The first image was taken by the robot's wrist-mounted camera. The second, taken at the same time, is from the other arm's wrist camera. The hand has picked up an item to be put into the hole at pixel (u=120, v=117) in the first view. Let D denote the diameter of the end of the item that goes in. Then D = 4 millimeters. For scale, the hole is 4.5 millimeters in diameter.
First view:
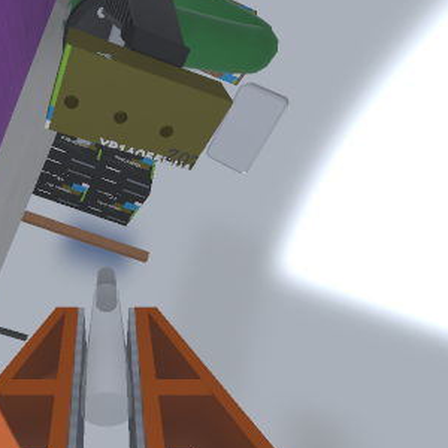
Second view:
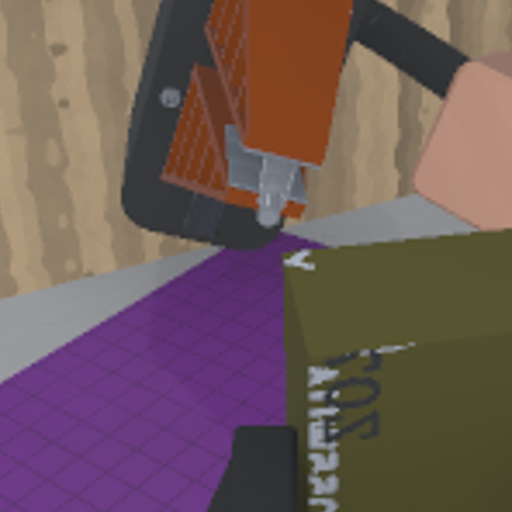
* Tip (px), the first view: (106, 272)
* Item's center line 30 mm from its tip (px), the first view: (106, 408)
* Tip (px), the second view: (267, 218)
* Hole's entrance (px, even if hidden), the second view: (383, 452)
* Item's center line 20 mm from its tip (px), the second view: (278, 169)
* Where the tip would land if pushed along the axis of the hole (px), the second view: (332, 481)
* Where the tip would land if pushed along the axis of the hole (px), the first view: (102, 130)
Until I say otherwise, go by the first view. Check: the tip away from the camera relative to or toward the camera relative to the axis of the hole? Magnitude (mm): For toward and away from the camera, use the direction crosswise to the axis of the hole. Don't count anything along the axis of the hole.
Away, 4.2 mm
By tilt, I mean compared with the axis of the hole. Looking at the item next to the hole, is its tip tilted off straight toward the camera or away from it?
Its tip is tilted off away from the camera.
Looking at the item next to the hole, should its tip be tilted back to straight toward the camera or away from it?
Its tip should be tilted back toward the camera.
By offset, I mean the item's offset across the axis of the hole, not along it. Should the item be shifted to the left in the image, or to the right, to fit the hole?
It should be shifted to the right.
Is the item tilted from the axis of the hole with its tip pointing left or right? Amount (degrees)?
0 degrees
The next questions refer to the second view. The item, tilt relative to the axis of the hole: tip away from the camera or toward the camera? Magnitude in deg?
Toward, 9 degrees
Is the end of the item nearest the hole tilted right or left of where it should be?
left
